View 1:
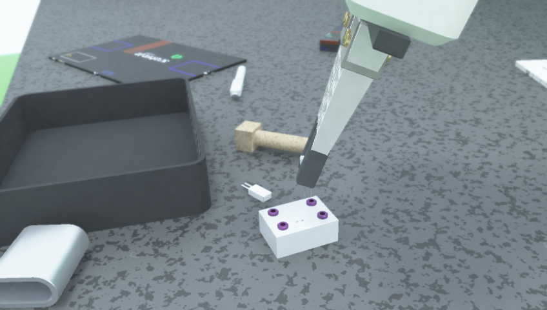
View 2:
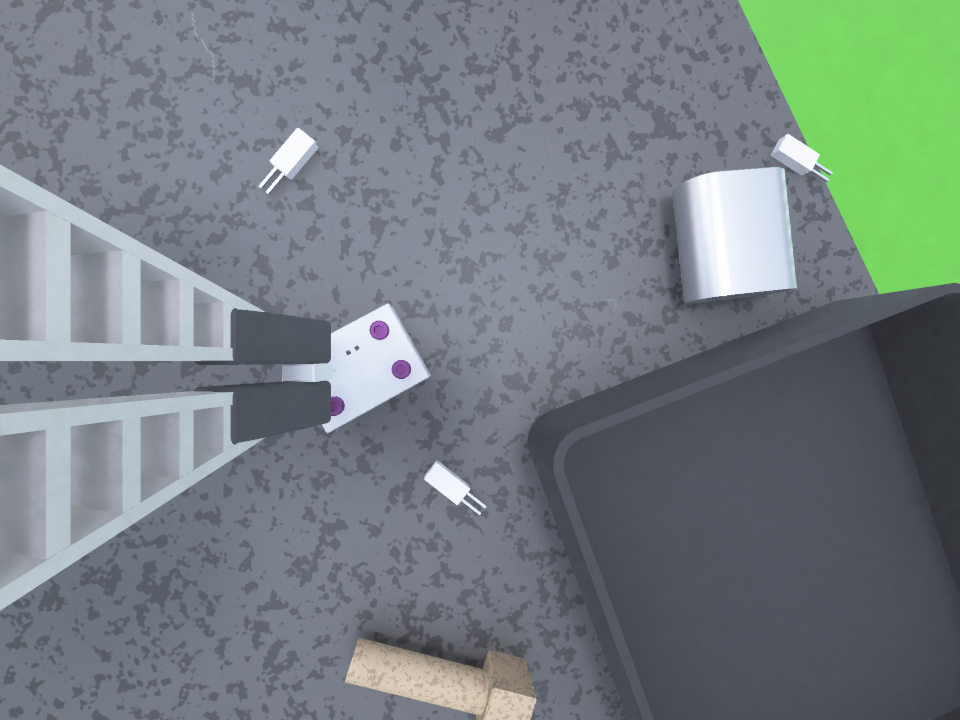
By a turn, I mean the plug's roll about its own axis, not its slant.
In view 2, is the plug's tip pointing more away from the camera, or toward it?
away
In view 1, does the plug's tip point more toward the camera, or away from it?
away
